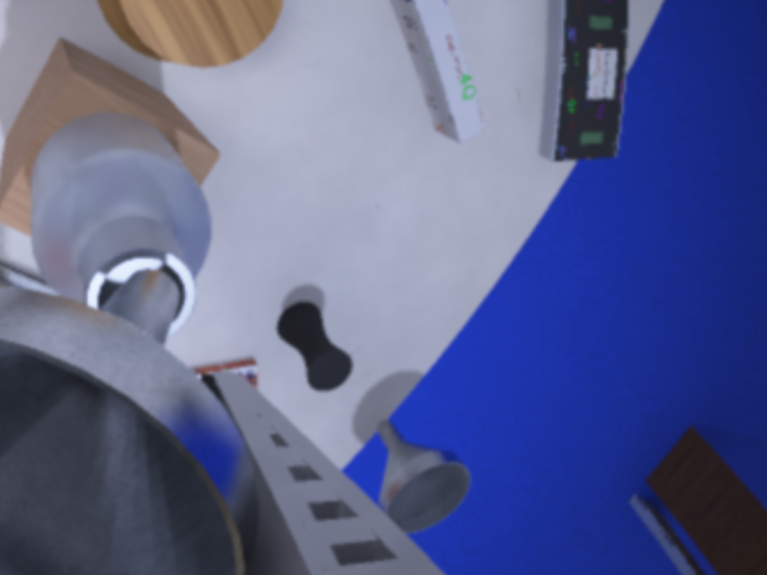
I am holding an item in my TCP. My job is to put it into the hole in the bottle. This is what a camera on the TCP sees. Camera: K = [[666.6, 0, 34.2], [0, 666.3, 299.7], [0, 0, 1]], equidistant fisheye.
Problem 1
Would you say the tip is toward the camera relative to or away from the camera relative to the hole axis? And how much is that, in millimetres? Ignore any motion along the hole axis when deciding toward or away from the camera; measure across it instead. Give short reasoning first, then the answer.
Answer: Tip at (151, 294), hole at (141, 299)
Gap along the axis ≈ 7.9 mm
Pushed straight in, it lands at (144, 276)
Its miss has a component of 20.8 px toward the camera
Scale that way ≈ 4.28 px/mm
Offset = 20.8 / 4.28 = 4.9 mm
Final answer: Toward, 4.9 mm
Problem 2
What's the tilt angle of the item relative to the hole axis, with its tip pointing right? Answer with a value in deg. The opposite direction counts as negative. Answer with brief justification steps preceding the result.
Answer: Tip at (151, 294)
50 mm back along its center line: (55, 457)
If it were straight, that would be at (207, 477)
The difference has a component of 140.6 px left
At about 7.64 px/mm, that's 140.6 / 7.64 = 18.4 mm
Its rear end leans asin(18.4 / 50) = 22° that way, so its tip points right
Final answer: 22
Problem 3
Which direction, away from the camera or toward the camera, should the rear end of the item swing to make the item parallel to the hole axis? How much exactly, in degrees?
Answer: Away, 9°
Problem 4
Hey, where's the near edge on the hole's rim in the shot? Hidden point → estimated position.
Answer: (129, 260)
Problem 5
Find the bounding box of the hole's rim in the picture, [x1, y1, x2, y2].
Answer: [97, 258, 185, 337]
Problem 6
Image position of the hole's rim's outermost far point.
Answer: (153, 334)
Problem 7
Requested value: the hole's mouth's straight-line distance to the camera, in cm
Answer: 13.8 cm
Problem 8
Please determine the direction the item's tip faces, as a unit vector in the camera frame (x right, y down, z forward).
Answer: [0.39, -0.43, 0.81]
